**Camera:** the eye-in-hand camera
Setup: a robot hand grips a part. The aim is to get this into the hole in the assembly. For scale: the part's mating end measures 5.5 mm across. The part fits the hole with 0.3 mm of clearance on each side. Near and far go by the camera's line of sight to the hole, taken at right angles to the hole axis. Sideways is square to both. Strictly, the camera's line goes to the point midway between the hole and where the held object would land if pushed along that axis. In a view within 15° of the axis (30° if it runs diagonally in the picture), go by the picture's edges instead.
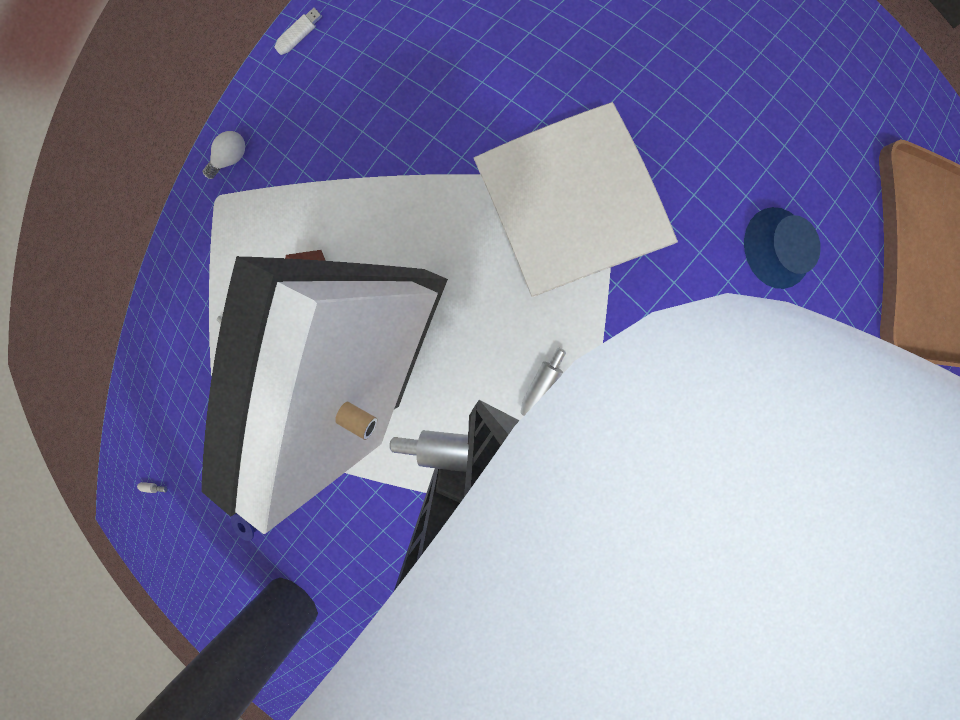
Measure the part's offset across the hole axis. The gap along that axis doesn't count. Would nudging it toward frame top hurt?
No
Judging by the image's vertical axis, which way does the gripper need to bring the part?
Up
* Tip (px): (391, 444)
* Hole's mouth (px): (370, 428)
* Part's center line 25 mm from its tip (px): (462, 452)
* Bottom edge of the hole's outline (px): (366, 436)
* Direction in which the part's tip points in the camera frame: [-0.99, -0.07, 0.15]
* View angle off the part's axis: 70 deg
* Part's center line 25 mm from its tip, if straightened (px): (455, 478)
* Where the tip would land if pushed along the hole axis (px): (369, 432)
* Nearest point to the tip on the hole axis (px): (392, 440)
